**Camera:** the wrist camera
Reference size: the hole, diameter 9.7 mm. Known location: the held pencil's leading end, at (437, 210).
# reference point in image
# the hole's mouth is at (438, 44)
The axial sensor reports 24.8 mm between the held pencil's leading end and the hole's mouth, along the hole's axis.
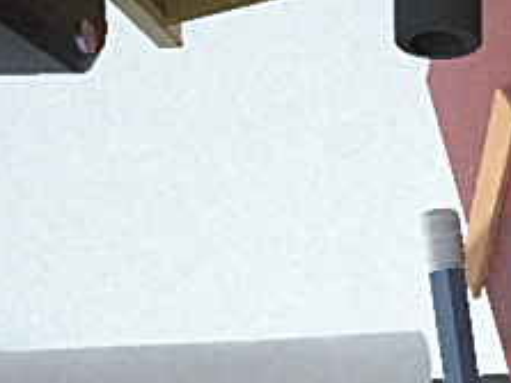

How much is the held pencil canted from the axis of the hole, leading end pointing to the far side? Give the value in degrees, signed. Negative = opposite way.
-0.9
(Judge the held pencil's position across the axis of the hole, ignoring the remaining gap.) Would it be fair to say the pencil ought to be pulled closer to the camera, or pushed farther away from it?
pulled
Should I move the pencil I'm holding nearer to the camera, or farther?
I should move it nearer.
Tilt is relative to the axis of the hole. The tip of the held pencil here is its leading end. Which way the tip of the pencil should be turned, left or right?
It should be turned to the right.
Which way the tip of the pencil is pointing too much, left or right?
It points too much to the left.
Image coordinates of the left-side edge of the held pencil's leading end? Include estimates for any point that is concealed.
(422, 212)
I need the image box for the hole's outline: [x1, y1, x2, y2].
[408, 31, 468, 55]
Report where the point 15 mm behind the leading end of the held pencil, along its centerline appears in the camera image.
(450, 299)
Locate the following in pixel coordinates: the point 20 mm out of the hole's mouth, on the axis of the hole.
(439, 175)
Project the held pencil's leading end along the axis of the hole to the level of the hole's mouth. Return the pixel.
(436, 54)
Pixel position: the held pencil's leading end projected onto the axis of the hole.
(439, 206)
